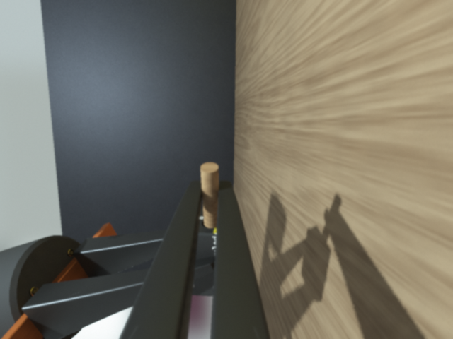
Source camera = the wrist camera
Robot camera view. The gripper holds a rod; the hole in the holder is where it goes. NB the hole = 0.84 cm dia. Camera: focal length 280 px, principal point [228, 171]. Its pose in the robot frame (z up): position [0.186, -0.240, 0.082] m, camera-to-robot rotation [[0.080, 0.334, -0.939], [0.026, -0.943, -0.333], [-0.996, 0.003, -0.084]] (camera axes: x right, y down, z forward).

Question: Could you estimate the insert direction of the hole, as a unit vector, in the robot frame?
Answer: [-0.04, -1.00, -0.03]
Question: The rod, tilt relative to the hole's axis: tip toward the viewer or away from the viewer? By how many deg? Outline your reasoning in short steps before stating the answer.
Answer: If it were straight, the rod would be seen about 58° from end-on
It's seen about 43° from end-on
Its rear end leans 58 - 43 = 15° toward the viewer, so its tip points away from the viewer
Answer: 15° away
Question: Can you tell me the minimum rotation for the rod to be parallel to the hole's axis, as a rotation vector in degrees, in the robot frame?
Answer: [-1, 0, 15]
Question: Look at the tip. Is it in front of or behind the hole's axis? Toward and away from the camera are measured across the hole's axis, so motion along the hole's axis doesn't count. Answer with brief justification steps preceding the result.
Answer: Tip at [211, 222], hole at [209, 223]
Gap along the axis ≈ 2.9 mm
Pushed straight in, it lands at [211, 227]
Its miss has a component of 4.3 px toward the viewer
Scale that way ≈ 1.05 px/mm
Offset = 4.3 / 1.05 = 4.1 mm
Answer: In front
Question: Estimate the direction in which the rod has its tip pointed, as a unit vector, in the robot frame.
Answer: [-0.29, -0.96, -0.04]
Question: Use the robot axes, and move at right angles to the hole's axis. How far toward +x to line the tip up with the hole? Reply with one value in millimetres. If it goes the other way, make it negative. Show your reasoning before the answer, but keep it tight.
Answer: Move to the right ≈ -1.2 mm, along [0.01, 0.03, -1.00]
Move away from the viewer ≈ 4.1 mm, along [-1.00, 0.04, -0.01]
x: -1.2 × 0.01 + 4.1 × -1.0 = -4.1 mm
Answer: -4.1
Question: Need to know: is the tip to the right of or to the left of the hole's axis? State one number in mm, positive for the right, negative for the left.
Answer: +1.2
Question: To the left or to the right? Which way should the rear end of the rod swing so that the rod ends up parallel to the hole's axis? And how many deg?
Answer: 1° right
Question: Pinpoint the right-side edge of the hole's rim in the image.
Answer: [217, 222]
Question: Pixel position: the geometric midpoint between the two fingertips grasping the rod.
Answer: [211, 183]
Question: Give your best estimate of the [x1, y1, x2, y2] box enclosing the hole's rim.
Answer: [201, 219, 217, 227]
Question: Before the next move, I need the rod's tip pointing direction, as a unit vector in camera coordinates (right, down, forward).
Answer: [-0.01, 0.81, 0.59]
